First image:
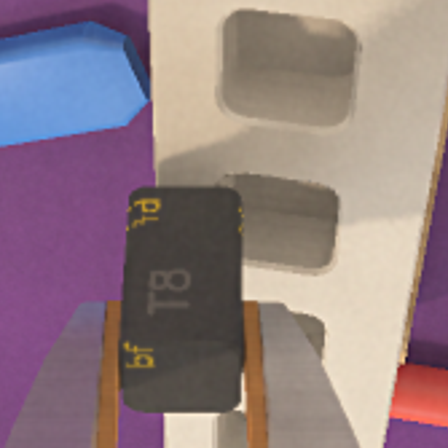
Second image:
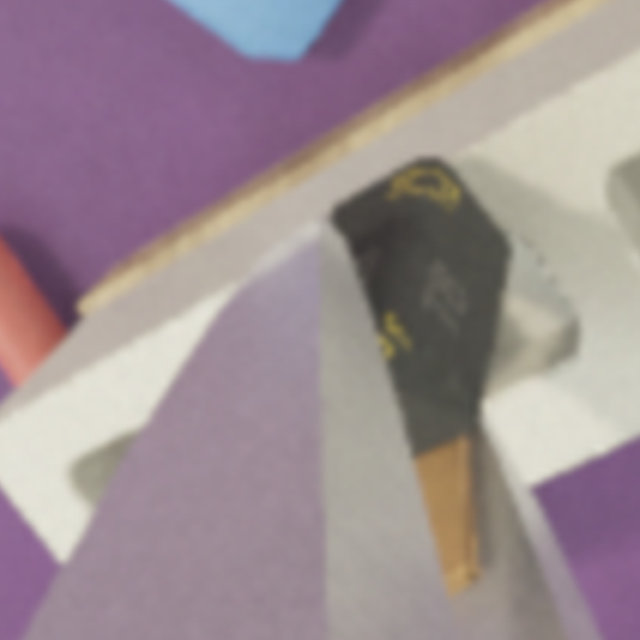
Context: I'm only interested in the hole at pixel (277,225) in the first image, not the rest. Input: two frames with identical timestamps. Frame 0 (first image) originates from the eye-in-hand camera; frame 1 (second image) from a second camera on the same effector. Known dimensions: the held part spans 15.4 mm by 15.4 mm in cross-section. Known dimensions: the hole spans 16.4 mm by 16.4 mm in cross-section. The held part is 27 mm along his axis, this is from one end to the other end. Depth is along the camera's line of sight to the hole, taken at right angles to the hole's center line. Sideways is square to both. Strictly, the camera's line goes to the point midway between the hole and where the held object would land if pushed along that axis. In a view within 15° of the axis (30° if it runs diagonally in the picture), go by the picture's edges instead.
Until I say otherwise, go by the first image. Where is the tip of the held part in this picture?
[186, 222]

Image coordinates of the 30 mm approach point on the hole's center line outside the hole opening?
[235, 391]

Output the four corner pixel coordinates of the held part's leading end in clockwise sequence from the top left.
[131, 186], [238, 186], [237, 257], [137, 256]

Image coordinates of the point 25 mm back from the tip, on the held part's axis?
[181, 367]

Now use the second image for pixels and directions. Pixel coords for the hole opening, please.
[489, 321]

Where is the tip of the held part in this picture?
[421, 233]

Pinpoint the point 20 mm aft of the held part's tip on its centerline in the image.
[386, 352]

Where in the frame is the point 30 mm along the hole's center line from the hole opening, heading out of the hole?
[430, 466]

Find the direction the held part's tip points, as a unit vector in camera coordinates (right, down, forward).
[0.20, -0.58, 0.79]

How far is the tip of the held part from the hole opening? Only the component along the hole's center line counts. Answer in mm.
2 mm

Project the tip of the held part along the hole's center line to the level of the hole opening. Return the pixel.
[424, 226]

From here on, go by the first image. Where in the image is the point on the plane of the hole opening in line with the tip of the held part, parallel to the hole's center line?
[189, 213]

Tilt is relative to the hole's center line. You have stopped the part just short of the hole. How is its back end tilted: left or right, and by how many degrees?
Right, 11°

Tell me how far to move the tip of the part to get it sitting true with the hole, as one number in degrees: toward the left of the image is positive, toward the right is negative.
-11°

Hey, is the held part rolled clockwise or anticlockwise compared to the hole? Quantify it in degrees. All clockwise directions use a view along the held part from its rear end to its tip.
0°

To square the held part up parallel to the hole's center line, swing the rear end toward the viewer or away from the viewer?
Toward

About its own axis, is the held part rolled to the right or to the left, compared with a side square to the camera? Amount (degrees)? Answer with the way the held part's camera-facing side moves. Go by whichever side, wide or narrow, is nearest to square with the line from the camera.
Left, 3°

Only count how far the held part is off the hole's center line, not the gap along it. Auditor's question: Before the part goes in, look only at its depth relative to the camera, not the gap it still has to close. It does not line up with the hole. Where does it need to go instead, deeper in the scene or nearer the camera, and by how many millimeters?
Nearer the camera, 2 mm
